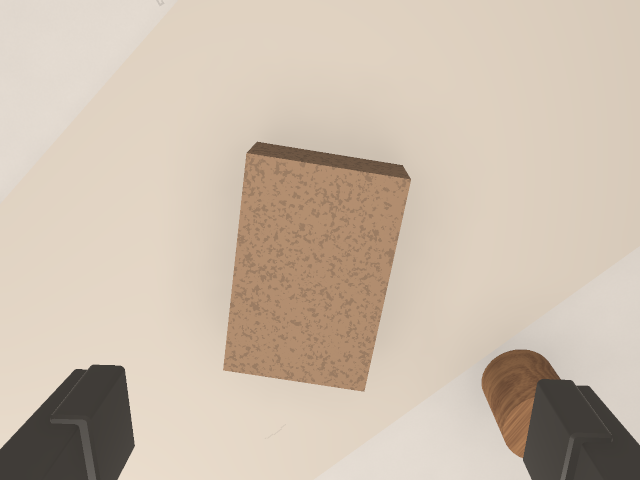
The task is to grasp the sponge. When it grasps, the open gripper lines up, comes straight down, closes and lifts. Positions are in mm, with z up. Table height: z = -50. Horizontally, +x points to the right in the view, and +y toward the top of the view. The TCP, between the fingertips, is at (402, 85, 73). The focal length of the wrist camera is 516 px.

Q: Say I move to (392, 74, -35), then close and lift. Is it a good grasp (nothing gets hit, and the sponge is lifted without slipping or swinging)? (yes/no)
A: yes
